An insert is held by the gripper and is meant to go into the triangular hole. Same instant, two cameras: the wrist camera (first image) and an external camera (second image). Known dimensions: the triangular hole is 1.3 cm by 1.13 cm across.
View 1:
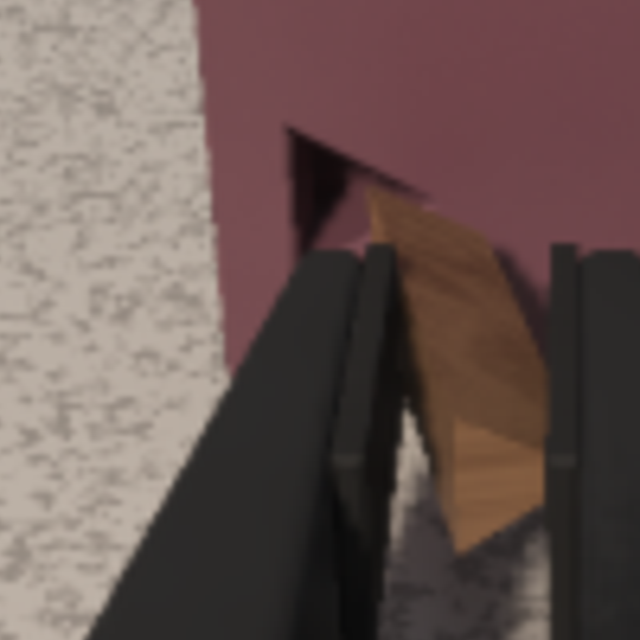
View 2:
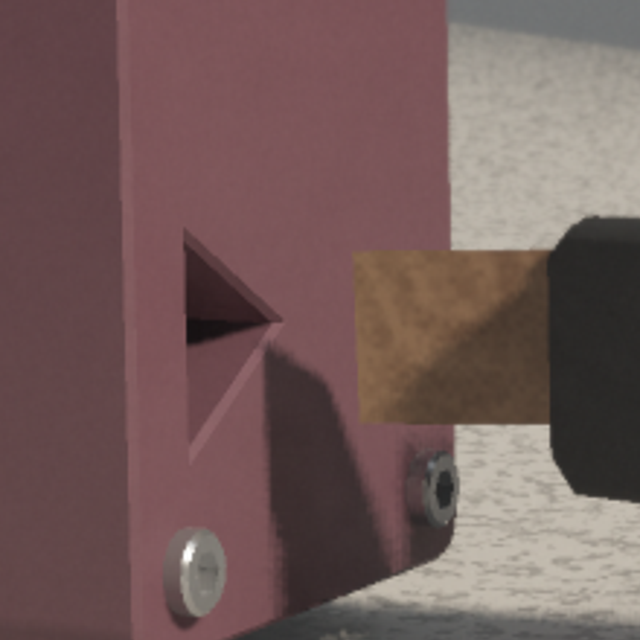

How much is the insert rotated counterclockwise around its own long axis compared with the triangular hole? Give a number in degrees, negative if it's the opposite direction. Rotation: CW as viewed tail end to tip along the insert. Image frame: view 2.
0

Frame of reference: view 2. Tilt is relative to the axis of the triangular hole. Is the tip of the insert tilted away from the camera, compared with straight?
No

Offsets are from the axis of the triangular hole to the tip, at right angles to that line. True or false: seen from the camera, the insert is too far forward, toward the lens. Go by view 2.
False

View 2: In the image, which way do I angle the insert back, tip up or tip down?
Tip up
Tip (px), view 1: (409, 241)
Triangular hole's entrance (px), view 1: (339, 203)
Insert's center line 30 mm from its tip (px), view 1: (482, 433)
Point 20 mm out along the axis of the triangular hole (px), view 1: (315, 324)
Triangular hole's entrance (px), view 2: (220, 338)
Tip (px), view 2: (368, 331)
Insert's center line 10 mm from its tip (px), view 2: (530, 330)
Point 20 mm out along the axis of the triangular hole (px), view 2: (522, 356)
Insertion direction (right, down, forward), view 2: [-0.82, -0.01, 0.58]
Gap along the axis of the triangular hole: 7 mm
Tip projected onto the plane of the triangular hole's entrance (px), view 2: (268, 325)
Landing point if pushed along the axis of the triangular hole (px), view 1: (414, 202)
